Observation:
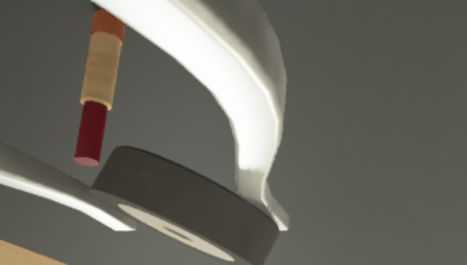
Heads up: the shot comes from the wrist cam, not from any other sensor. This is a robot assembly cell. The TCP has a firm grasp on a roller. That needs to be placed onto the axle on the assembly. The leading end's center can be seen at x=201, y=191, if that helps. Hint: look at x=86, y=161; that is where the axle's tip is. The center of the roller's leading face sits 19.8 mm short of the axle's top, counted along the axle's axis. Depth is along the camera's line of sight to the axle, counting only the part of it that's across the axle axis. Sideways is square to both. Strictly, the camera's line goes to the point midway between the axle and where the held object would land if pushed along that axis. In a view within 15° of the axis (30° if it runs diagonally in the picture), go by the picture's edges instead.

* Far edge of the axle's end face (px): x=86, y=165
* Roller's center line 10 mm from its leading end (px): x=182, y=226
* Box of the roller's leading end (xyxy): [116, 143, 281, 231]
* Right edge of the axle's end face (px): x=99, y=163
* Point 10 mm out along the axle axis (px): x=81, y=193
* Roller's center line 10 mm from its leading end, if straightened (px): x=197, y=229
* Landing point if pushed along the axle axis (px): x=210, y=119

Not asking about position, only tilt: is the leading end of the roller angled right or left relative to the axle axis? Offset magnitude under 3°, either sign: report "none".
Right

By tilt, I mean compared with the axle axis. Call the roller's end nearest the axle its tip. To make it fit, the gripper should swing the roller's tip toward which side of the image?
Left

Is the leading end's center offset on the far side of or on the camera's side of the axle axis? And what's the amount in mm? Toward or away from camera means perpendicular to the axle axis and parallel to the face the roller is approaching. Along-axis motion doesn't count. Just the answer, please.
Camera's side, 44.9 mm

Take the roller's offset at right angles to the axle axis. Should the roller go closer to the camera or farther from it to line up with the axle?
Farther

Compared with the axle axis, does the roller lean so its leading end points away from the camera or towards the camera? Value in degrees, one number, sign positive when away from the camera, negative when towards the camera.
-12
